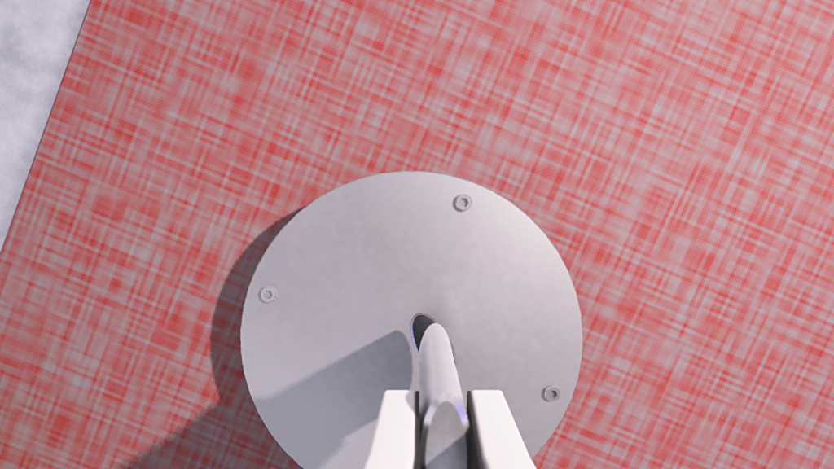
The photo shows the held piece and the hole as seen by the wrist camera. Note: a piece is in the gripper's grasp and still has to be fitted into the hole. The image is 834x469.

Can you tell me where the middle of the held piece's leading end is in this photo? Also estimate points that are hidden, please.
(435, 363)

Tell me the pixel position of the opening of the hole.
(434, 350)

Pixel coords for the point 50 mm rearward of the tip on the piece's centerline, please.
(443, 436)

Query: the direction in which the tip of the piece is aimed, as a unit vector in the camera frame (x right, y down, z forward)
[0.00, -0.08, 1.00]

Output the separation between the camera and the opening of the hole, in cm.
18.8 cm

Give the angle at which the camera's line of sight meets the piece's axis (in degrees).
19°

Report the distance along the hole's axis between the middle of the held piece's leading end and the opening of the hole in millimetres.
16.4 mm

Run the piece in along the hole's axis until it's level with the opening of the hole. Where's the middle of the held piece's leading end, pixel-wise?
(433, 348)

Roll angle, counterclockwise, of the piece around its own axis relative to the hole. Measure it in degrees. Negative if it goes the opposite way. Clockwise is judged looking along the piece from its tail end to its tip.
-25
